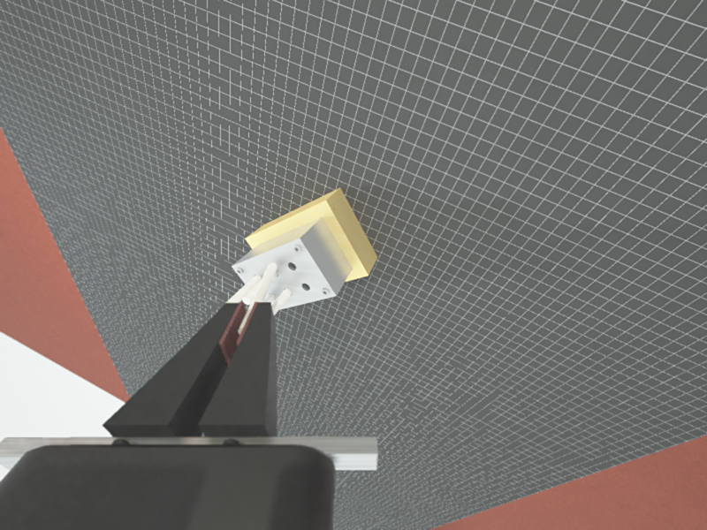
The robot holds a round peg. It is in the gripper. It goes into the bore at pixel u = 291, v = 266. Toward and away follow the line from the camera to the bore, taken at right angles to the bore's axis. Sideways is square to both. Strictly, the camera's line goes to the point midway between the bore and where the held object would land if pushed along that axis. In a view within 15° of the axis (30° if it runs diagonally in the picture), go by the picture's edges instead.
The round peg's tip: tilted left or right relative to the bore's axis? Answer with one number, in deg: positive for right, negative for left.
-13
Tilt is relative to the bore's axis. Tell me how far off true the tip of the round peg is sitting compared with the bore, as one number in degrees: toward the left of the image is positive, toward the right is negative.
13°
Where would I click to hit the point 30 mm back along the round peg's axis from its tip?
[261, 291]
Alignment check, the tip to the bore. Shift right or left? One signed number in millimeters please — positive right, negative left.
10
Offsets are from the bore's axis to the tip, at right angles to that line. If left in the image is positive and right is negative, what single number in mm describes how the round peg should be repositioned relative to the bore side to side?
-10 mm
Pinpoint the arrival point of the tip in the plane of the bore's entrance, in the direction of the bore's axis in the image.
[275, 262]
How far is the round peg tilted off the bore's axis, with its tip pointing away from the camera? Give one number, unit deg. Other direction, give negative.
14
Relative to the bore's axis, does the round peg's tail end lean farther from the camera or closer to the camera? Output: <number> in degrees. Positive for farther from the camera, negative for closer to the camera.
-14
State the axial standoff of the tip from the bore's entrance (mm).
2 mm
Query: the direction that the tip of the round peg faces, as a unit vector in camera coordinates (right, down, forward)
[0.00, -0.55, 0.84]
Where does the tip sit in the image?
[274, 264]
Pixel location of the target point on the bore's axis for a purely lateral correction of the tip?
[290, 268]
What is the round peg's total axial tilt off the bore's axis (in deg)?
19 degrees
